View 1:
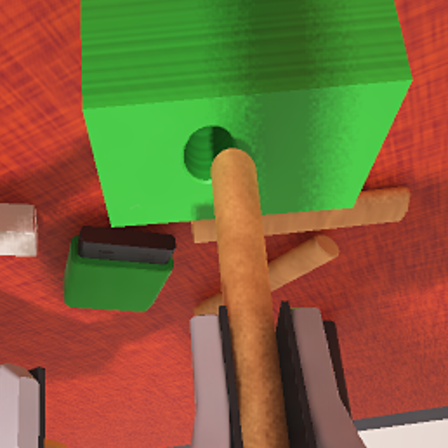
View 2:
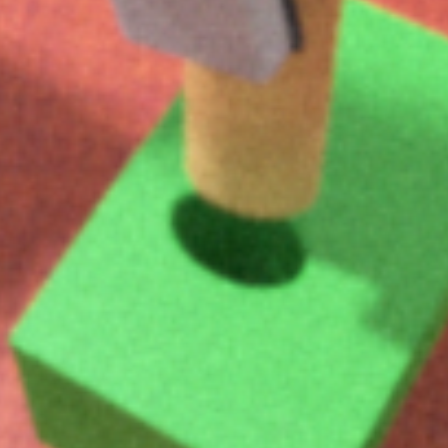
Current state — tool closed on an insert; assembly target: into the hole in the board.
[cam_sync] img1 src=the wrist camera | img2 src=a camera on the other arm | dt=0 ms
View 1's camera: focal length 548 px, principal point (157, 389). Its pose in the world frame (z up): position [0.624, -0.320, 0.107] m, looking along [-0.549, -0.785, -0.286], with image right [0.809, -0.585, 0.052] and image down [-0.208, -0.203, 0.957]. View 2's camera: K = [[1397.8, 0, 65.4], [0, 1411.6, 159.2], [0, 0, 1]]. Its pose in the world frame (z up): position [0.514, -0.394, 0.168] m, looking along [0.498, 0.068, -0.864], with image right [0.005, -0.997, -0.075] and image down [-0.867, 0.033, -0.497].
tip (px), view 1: (233, 171)
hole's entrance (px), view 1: (209, 156)
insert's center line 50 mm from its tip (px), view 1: (259, 420)
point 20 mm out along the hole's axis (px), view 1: (217, 245)
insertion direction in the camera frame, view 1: [-0.05, -0.96, 0.29]
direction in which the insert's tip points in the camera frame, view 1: [-0.05, -0.95, 0.30]
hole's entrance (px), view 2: (238, 236)
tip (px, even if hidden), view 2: (252, 181)
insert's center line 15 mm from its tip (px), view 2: (256, 105)
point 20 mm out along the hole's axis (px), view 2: (245, 140)
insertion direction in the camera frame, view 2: [0.08, 0.50, 0.86]
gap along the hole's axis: 5 mm
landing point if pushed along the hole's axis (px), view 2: (250, 201)
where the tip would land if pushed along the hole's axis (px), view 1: (231, 151)

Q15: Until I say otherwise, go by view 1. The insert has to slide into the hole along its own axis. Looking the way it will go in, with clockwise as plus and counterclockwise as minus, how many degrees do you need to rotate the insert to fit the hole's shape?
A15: +13°

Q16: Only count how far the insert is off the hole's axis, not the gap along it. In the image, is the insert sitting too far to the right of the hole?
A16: Yes

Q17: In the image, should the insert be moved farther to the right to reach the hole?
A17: No

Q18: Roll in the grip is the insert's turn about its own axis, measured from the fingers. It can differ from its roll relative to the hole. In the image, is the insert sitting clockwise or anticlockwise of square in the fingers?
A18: anticlockwise

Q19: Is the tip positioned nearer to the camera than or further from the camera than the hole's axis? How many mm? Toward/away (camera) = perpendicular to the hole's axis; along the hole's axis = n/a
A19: 0 mm

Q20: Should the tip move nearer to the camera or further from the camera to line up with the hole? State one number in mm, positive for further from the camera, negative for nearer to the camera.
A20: 0

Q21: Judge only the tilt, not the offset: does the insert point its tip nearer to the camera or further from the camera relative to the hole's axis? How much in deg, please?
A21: further, 1°

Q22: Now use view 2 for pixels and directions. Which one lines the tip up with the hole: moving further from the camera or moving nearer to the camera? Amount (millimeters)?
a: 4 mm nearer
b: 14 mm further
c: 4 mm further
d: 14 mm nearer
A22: a
